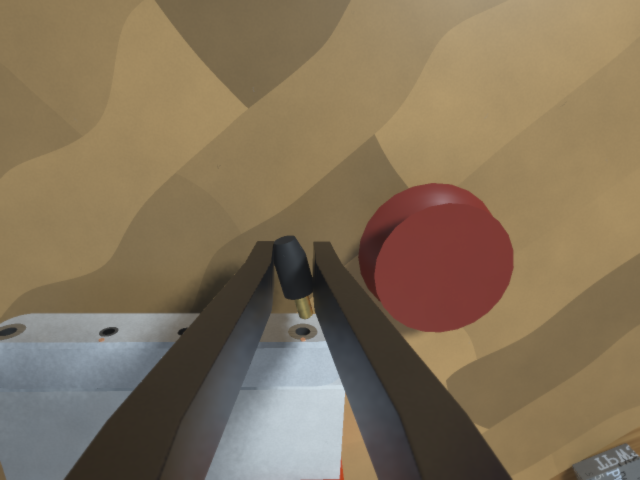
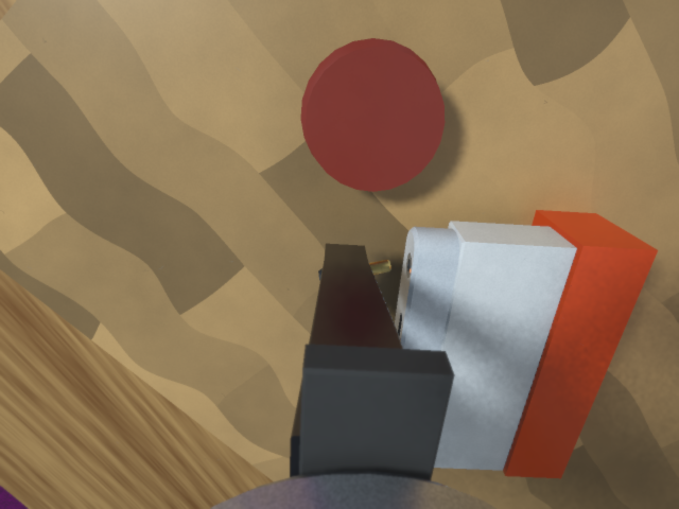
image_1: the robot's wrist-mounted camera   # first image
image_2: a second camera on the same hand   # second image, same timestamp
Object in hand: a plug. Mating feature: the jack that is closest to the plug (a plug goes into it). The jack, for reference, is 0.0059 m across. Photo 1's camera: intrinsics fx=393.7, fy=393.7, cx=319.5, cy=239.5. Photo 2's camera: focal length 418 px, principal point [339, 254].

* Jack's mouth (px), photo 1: [302, 331]
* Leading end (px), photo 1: [306, 316]
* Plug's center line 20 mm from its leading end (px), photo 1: [293, 269]
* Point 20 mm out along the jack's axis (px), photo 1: [303, 285]
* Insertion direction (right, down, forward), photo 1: [-0.03, 0.94, 0.33]
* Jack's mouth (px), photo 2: [408, 265]
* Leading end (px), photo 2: [390, 265]
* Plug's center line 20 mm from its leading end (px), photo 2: [346, 273]
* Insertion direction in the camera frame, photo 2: [1.00, 0.06, 0.03]
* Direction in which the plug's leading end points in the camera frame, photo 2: [0.98, -0.19, -0.06]
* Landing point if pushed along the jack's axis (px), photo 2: [410, 266]
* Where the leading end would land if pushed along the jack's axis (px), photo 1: [306, 336]
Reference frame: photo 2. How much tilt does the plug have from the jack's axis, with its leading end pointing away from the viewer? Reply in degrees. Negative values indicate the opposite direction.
-6
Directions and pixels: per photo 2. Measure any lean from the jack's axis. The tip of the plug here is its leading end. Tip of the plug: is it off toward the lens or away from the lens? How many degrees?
Toward the lens, 6°
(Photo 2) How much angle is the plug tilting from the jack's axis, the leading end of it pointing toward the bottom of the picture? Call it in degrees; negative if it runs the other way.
-14
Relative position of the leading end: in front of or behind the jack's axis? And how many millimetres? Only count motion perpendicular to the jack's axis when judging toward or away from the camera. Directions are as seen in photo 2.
4 mm in front
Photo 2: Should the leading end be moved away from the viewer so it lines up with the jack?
Yes
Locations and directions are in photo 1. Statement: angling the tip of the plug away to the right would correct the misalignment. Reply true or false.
false
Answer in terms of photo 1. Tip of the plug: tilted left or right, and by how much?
Right by 15°
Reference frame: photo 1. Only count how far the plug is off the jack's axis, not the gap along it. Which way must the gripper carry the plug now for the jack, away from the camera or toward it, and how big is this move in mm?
Away from the camera, 4 mm.
